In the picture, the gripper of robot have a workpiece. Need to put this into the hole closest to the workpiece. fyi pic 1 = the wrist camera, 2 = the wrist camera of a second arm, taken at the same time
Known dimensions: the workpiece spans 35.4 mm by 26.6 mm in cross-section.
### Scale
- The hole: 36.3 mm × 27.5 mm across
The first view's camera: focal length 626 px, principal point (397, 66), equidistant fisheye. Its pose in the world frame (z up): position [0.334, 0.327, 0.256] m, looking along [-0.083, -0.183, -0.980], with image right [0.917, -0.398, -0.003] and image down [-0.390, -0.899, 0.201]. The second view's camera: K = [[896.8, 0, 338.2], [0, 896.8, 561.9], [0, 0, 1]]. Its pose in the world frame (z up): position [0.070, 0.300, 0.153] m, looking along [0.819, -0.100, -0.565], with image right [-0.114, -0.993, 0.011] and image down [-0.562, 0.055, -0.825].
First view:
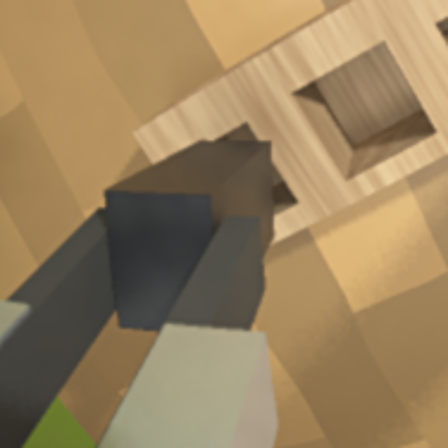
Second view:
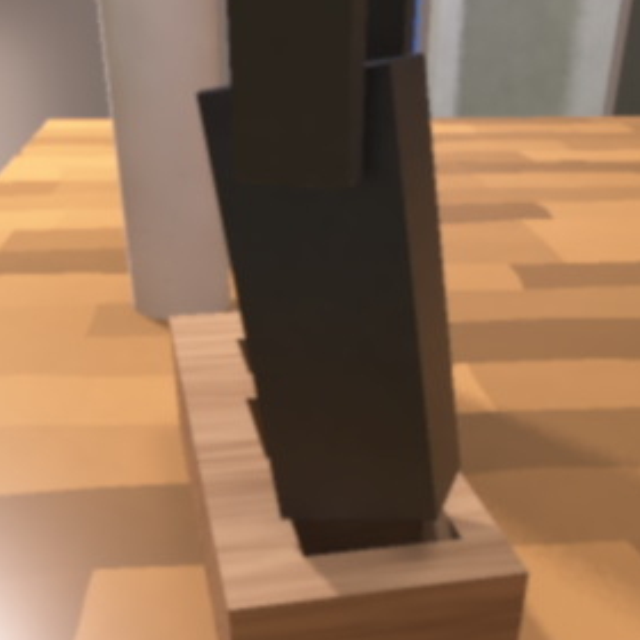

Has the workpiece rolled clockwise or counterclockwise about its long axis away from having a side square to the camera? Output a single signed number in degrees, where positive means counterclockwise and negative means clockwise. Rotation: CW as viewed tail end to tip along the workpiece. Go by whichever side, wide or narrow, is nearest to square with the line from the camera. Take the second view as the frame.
-19
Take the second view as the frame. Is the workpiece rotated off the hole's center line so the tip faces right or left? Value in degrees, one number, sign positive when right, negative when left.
9
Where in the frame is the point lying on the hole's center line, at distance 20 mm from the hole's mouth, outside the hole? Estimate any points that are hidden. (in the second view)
(371, 438)
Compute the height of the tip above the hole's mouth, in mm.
6.5 mm
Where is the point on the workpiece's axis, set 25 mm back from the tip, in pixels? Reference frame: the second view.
(358, 389)
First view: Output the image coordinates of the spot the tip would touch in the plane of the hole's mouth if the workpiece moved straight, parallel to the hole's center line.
(241, 181)
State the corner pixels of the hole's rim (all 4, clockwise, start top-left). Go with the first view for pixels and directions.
(188, 155), (246, 121), (299, 202), (240, 233)
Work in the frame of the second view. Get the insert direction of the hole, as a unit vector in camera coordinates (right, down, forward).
[-0.01, 0.83, 0.56]
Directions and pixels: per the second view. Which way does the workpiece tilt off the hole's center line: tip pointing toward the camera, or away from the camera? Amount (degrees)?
toward, 5°
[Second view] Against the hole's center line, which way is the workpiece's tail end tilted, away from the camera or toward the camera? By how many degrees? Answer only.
away, 5°
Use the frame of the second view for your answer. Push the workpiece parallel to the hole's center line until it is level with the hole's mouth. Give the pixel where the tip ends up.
(372, 518)
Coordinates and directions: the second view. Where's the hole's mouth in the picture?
(368, 516)
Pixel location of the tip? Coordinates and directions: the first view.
(237, 188)
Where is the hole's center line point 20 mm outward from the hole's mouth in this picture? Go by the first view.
(229, 200)
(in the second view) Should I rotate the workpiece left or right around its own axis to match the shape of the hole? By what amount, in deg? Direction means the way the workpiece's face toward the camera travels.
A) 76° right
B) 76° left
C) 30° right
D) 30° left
C
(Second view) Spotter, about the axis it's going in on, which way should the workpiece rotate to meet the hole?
Counterclockwise
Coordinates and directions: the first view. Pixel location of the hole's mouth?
(243, 179)
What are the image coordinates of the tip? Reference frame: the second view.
(373, 494)
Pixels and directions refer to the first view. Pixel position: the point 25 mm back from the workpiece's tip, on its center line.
(220, 205)
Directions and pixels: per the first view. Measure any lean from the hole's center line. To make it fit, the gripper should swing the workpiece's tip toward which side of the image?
Right
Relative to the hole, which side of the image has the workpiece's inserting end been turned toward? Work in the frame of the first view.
Left
